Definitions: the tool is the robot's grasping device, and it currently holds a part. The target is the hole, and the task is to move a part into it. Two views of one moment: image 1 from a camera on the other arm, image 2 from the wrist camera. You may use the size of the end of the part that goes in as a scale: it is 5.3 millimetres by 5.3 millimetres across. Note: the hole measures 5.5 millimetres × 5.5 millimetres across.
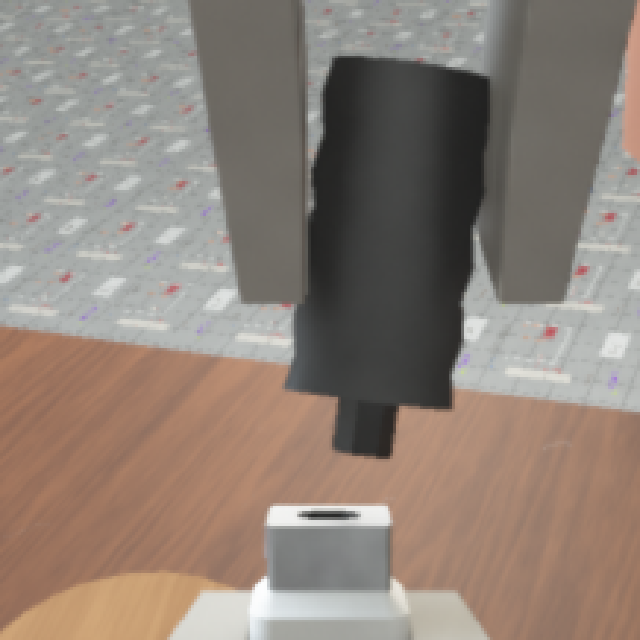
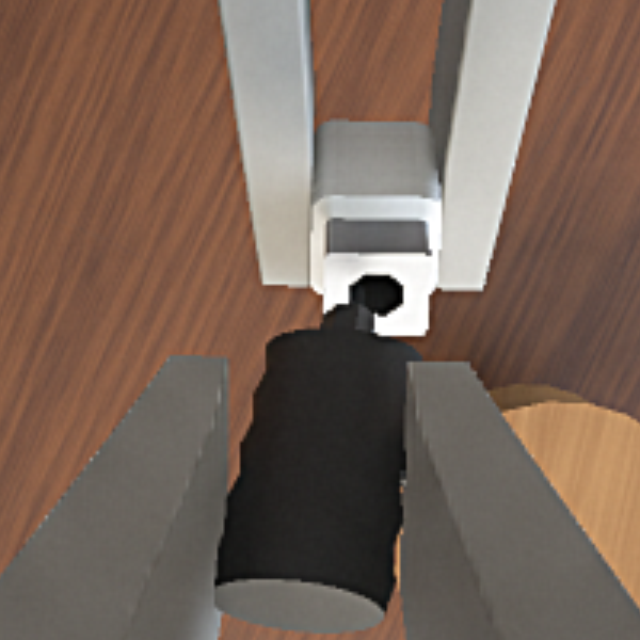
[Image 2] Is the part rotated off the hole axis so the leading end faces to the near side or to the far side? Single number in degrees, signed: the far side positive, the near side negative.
0
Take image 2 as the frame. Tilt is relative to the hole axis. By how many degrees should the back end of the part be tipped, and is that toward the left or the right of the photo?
8°, toward the right.
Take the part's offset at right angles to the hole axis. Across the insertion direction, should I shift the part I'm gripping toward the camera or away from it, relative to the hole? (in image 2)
I should shift it away from the camera.
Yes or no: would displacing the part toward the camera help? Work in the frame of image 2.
No
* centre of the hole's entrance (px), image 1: (329, 515)
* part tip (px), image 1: (361, 453)
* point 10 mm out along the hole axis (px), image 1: (328, 404)
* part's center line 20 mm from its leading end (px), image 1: (392, 227)
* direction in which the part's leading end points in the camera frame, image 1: [-0.13, 0.99, 0.08]
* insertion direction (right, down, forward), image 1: [0.00, 1.00, 0.09]
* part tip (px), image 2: (349, 321)
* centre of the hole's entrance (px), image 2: (376, 294)
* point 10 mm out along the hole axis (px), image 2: (379, 362)
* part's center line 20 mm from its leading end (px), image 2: (320, 475)
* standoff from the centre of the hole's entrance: 5.8 mm
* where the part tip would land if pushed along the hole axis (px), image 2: (349, 284)
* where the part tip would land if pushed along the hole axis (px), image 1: (361, 517)
